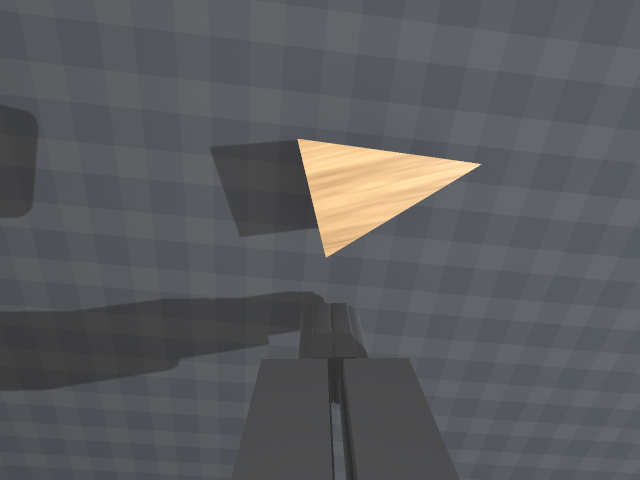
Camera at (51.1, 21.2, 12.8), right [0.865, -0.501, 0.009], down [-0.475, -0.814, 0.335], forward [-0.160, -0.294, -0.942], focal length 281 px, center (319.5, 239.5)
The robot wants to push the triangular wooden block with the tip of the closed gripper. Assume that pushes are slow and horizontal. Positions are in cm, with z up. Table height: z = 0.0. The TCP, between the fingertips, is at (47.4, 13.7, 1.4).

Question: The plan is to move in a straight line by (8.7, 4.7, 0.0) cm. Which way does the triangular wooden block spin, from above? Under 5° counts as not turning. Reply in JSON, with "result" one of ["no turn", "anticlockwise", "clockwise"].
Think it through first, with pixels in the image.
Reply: The push goes from (329, 323) to (468, 135).
In the image, it goes mostly up.
The center of mass is at (359, 182).
The push's line passes right of the center of mass.
Pushing up, right of the center of mass, turns it counterclockwise.
Answer: {"result": "anticlockwise"}
